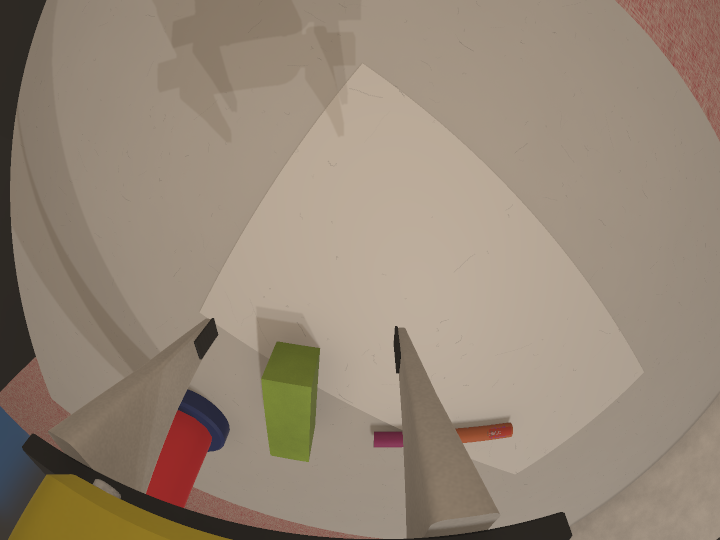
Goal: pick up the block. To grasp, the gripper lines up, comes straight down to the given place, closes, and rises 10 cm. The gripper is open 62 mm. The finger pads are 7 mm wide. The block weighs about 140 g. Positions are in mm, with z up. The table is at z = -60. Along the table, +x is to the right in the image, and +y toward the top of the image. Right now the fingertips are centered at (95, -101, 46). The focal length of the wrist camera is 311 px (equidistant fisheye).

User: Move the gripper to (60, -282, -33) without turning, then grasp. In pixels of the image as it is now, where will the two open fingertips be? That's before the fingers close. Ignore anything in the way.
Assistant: (269, 437) and (336, 444)

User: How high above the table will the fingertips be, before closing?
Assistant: 27 mm

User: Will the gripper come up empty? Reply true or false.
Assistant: false
